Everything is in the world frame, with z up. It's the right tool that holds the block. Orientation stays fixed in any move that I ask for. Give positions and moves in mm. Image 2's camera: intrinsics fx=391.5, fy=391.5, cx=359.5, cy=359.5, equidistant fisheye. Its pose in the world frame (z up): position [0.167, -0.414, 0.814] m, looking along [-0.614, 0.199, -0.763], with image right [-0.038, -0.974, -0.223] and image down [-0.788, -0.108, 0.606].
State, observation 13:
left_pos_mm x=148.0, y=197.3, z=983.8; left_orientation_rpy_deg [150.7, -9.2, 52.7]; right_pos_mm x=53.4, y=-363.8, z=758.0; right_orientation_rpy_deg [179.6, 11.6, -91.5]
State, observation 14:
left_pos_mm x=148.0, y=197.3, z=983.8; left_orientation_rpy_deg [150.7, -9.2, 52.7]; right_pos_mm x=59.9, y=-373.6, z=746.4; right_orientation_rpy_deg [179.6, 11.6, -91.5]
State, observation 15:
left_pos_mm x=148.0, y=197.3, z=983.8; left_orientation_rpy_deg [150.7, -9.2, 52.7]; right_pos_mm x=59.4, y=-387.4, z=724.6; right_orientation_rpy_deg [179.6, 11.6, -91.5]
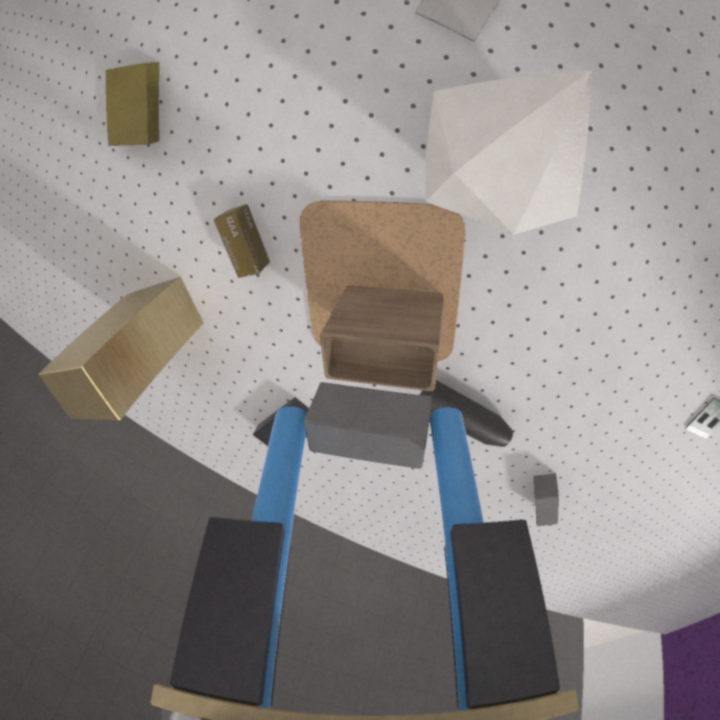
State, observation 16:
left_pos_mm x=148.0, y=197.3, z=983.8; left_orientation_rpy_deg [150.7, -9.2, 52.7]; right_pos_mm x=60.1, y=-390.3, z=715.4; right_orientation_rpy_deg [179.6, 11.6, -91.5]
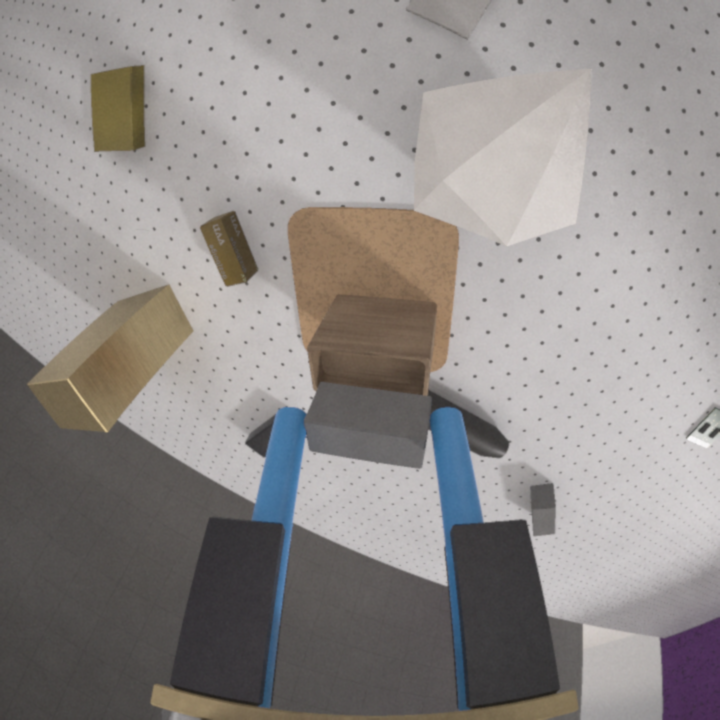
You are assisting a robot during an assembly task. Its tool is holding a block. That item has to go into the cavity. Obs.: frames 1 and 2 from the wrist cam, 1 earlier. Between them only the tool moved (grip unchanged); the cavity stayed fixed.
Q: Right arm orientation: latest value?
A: [179.6, 11.6, -91.5]
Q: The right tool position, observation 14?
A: x=59.9, y=-373.6, z=746.4
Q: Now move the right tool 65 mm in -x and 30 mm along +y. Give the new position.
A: x=-4.9, y=-360.3, z=715.4
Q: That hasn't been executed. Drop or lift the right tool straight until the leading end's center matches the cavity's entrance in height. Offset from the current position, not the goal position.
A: x=0.0, y=0.0, z=-15.5
